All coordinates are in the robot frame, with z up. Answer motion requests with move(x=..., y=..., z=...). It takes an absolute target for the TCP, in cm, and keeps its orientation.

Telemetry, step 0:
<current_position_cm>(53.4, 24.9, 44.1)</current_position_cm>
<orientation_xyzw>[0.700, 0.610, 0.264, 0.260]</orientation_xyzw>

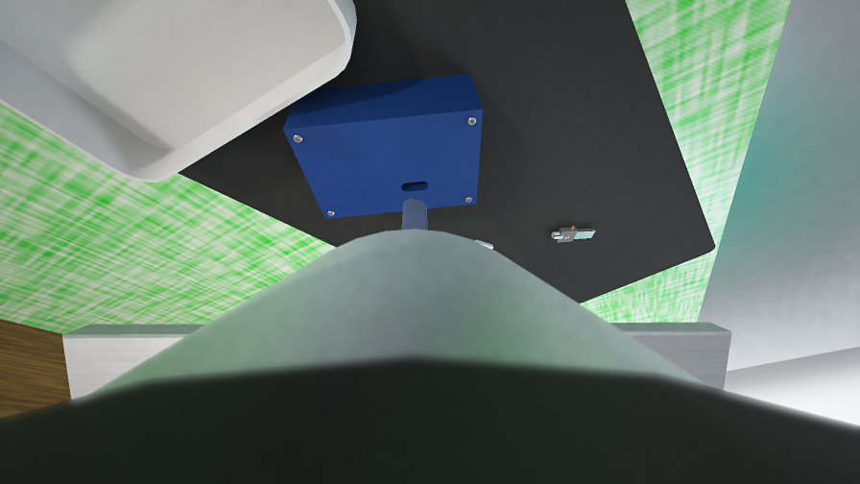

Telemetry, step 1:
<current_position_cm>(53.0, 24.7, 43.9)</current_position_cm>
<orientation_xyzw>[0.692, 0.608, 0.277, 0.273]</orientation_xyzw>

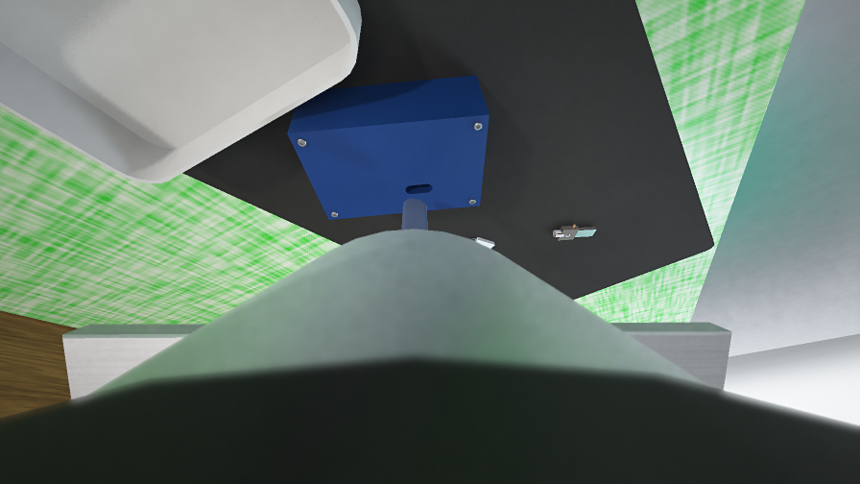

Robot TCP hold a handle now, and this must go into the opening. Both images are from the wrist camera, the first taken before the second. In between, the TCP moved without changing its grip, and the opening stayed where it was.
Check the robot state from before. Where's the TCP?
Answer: (53.0, 24.7, 43.9)
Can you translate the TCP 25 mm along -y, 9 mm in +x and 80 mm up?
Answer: move(x=53.9, y=22.2, z=51.9)
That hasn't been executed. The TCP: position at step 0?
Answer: (53.4, 24.9, 44.1)
